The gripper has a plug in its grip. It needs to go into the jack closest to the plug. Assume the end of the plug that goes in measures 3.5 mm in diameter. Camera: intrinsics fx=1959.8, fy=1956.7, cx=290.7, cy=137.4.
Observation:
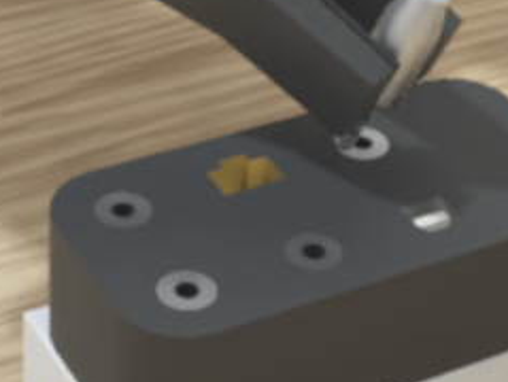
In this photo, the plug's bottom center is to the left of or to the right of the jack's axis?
Left
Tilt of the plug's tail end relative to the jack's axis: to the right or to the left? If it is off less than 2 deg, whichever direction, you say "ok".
Right
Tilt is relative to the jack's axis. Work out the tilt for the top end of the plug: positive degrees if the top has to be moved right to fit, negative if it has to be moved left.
-19.6°
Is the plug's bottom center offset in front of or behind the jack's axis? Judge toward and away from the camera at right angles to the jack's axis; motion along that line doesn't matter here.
In front
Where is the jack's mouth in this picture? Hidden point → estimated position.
(361, 143)
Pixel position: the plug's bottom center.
(341, 146)
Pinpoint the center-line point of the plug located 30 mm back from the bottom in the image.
(415, 17)
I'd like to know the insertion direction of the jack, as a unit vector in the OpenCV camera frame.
[-0.08, 0.81, 0.58]
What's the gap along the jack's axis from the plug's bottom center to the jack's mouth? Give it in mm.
1.7 mm
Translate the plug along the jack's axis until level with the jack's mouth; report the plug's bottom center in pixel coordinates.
(340, 154)
